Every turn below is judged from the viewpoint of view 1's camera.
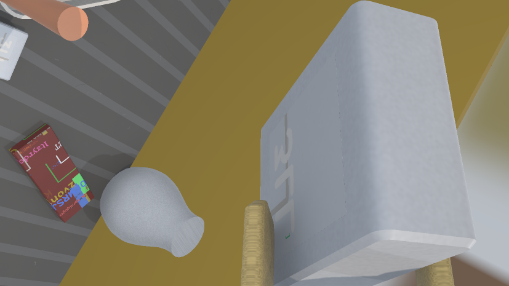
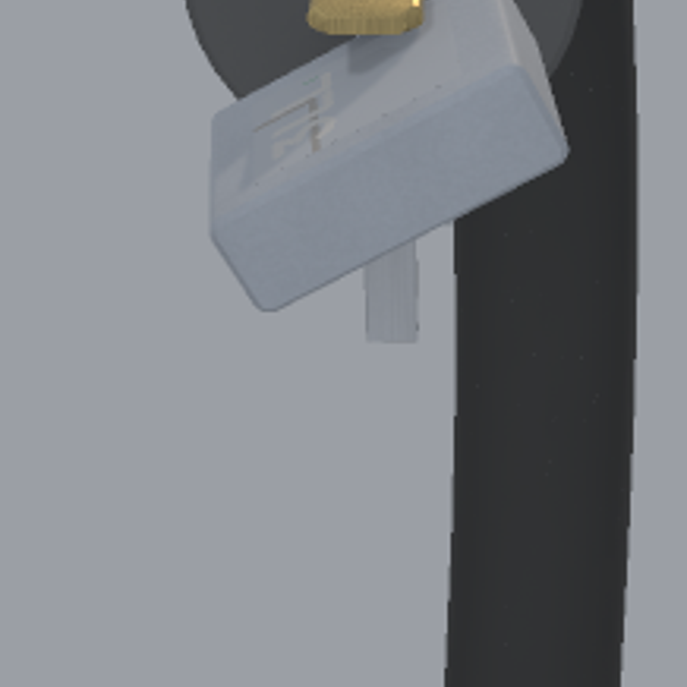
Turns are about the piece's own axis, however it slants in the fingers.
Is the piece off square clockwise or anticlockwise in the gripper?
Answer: clockwise
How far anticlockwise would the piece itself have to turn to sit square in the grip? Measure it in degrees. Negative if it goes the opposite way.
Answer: 27
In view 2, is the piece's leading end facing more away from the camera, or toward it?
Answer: toward
